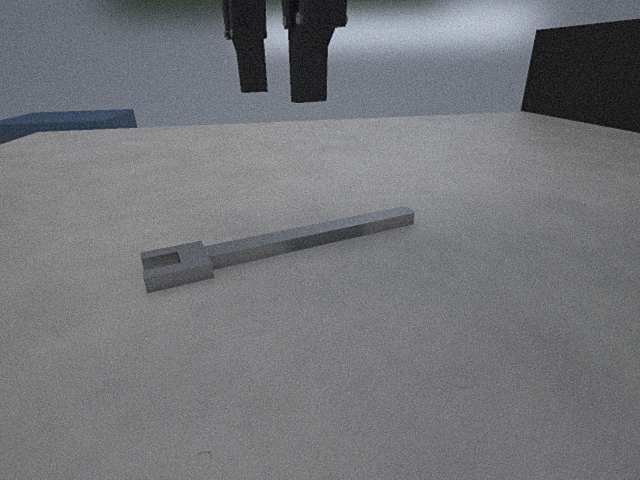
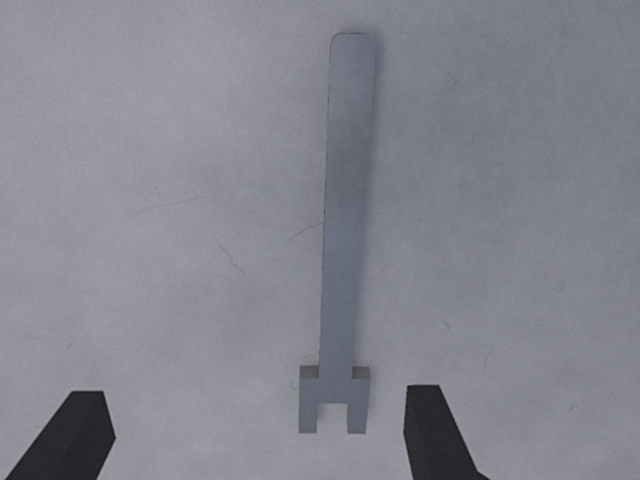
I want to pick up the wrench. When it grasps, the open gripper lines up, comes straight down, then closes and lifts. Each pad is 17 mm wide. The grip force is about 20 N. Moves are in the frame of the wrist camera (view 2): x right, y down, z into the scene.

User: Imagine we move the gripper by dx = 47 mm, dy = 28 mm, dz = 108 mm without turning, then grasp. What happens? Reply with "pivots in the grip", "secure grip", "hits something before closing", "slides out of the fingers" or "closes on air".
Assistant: hits something before closing

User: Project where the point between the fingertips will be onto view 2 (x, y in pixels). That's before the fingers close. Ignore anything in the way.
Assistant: [383, 390]

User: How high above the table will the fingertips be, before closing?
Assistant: 4 mm

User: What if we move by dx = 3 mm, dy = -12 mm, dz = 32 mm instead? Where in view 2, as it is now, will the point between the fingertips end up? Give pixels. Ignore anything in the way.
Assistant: [278, 341]
